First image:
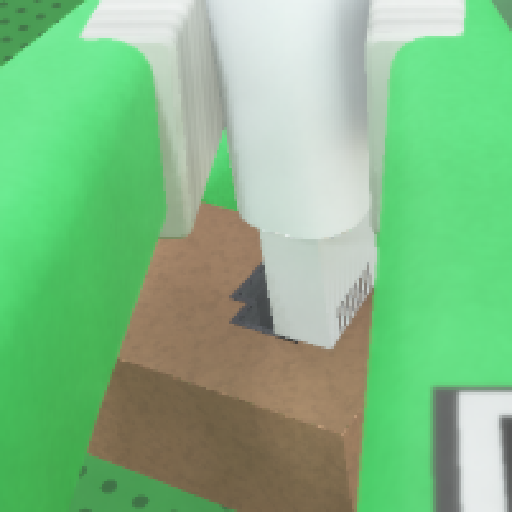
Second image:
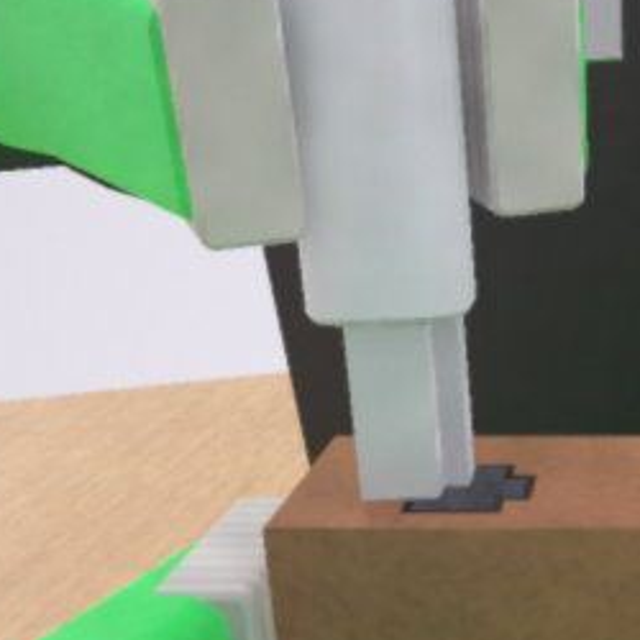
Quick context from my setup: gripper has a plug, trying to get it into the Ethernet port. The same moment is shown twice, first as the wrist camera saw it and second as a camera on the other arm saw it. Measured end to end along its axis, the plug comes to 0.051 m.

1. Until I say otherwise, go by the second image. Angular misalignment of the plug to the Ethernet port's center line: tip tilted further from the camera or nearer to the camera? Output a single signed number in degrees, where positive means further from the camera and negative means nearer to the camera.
-1

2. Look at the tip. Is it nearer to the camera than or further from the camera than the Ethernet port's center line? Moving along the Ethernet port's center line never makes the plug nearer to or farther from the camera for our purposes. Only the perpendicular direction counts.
further

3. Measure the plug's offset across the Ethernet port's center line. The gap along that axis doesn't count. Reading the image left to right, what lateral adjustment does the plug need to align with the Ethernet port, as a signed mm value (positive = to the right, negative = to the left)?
+4.4 mm

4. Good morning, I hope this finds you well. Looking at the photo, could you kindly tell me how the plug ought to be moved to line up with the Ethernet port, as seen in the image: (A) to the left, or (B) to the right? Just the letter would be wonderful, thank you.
B

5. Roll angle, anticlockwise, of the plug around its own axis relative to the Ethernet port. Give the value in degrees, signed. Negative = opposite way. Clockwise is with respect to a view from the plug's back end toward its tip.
3
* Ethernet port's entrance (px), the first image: (295, 293)
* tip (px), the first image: (328, 306)
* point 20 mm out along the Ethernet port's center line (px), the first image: (274, 139)
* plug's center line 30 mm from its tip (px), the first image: (299, 68)
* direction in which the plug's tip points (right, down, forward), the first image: [0.06, 0.87, 0.48]
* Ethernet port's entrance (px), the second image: (460, 487)
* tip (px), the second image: (410, 481)
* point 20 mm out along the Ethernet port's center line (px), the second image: (446, 256)
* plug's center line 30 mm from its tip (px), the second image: (376, 122)
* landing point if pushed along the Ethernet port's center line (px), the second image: (410, 484)
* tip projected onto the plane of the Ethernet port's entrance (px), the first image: (328, 309)

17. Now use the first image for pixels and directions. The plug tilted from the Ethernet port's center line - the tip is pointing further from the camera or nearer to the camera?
further

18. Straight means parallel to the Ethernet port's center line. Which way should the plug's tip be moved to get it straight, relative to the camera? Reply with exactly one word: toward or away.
toward
